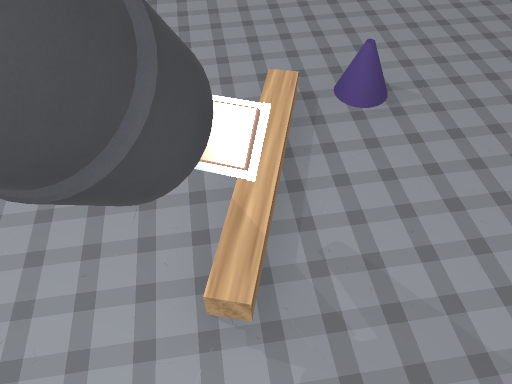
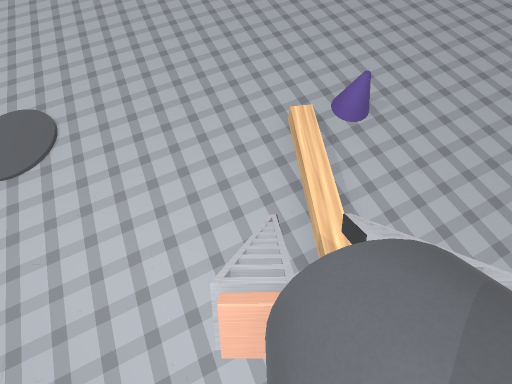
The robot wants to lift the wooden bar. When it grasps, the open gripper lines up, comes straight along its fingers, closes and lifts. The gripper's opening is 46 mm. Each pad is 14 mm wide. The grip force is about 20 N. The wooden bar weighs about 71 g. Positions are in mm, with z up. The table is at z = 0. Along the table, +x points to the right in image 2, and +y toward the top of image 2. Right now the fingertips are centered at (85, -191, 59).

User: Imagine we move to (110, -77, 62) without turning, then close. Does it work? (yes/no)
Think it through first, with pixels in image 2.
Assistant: Open fingertips: (300, 100) and (350, 99)
Their height above the table: 62 mm
Way in: clear.
Between the pads: nothing. They close 48 mm short of it.
Answer: no

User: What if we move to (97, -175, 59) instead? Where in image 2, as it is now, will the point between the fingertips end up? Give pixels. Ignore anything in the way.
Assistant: (324, 201)

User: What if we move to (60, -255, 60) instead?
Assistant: (278, 328)
